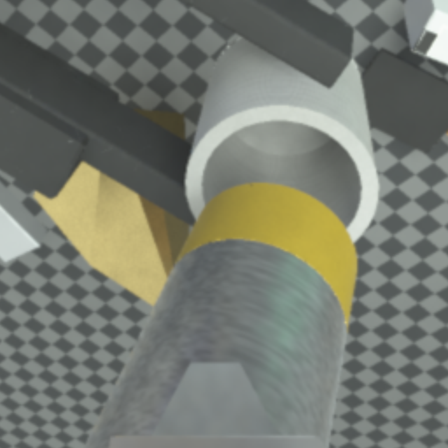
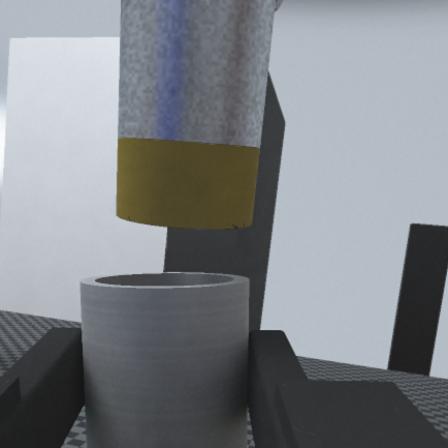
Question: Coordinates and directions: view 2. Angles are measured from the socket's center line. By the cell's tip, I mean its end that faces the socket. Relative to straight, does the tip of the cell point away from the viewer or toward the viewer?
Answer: away
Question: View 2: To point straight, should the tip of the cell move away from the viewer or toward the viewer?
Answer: toward
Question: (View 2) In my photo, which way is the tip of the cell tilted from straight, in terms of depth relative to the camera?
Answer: Away from the camera
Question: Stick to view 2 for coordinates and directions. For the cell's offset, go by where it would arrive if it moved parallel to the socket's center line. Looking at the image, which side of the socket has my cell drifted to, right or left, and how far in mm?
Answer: Right, 4.8 mm
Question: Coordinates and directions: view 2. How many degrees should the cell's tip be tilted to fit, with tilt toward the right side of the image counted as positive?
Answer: 4°
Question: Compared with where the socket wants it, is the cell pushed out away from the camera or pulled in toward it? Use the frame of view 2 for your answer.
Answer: Pushed out
